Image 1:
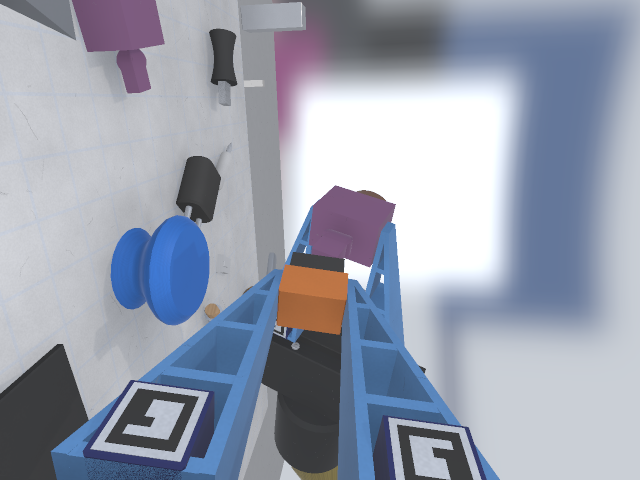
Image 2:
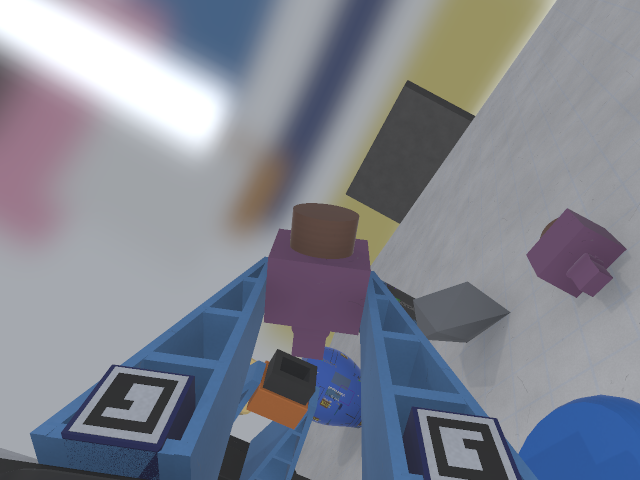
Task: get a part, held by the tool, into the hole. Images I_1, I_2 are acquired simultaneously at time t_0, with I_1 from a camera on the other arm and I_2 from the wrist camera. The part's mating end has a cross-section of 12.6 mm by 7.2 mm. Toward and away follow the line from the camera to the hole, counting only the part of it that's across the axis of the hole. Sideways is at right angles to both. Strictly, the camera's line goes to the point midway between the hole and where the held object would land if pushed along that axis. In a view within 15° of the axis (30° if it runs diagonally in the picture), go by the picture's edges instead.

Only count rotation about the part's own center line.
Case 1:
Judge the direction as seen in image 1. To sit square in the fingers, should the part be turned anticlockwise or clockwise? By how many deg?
0.0°
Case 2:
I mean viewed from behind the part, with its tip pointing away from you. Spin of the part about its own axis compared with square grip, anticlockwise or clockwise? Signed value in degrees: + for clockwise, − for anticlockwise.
0.0
